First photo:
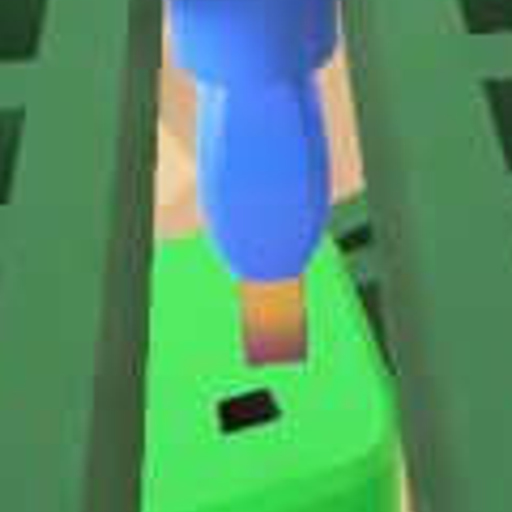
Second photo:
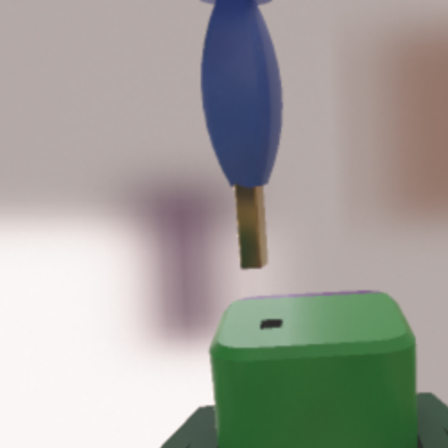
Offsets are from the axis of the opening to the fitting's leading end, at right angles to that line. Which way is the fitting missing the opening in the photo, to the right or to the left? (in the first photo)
It's missing it to the right.
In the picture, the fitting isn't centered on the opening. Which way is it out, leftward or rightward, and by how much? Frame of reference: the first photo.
Rightward, 2.1 mm
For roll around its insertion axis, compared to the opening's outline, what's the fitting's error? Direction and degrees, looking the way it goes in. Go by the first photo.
Clockwise 12°
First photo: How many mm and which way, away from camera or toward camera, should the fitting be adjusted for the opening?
0.9 mm away from the camera.
